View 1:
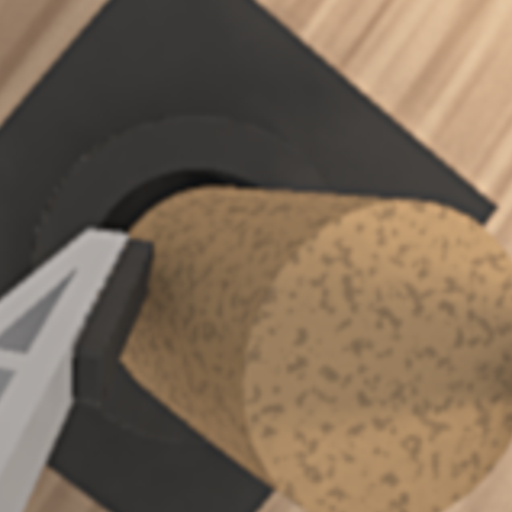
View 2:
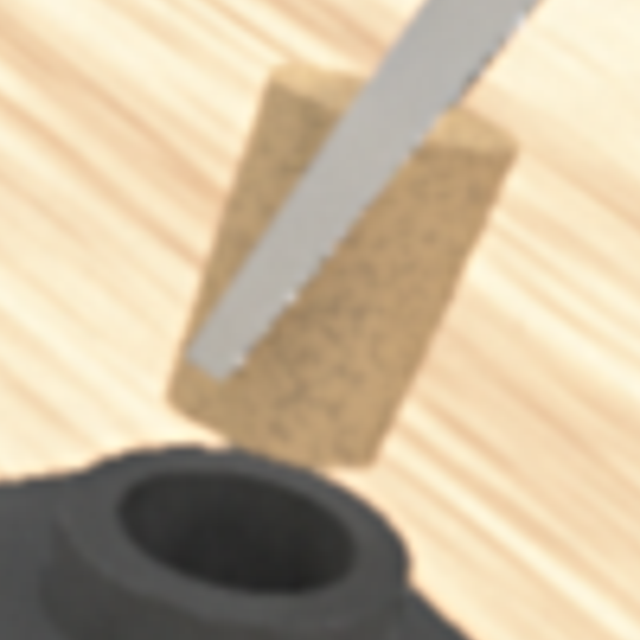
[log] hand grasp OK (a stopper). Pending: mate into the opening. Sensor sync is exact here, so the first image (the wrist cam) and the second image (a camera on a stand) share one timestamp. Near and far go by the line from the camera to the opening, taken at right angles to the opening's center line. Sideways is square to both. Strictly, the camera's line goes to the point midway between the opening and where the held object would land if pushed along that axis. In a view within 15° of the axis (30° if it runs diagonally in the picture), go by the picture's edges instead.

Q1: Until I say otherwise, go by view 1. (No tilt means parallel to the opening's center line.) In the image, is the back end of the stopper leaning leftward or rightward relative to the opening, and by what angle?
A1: Rightward, 16°
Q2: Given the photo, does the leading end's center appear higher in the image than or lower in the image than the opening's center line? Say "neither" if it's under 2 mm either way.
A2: neither
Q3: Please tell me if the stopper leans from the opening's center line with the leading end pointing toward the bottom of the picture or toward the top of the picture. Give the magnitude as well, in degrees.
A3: up, 2°
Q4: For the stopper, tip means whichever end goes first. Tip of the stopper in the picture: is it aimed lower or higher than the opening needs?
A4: higher
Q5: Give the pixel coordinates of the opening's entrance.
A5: (198, 282)
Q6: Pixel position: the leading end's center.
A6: (213, 299)
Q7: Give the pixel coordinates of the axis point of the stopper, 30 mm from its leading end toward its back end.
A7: (363, 356)
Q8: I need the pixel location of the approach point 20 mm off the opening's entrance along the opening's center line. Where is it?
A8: (223, 305)
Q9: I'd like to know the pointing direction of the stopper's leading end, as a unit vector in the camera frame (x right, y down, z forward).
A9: [-0.51, 0.09, 0.86]
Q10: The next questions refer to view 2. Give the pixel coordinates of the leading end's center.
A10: (268, 429)
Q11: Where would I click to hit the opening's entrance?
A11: (236, 531)
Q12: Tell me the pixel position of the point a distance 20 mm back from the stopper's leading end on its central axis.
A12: (339, 249)
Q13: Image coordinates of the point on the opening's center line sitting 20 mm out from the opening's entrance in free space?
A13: (283, 367)
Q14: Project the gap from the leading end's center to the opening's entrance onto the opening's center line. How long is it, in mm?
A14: 12.7 mm
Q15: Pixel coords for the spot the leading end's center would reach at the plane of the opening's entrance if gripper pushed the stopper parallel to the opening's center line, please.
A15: (239, 532)
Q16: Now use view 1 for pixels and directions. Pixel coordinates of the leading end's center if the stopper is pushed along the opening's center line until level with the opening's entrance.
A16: (198, 284)
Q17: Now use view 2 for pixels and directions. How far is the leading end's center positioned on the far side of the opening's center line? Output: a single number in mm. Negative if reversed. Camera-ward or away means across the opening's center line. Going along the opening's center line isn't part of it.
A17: -0.1
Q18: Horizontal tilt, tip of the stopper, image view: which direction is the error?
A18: Left
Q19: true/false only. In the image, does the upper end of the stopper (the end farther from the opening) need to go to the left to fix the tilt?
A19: true
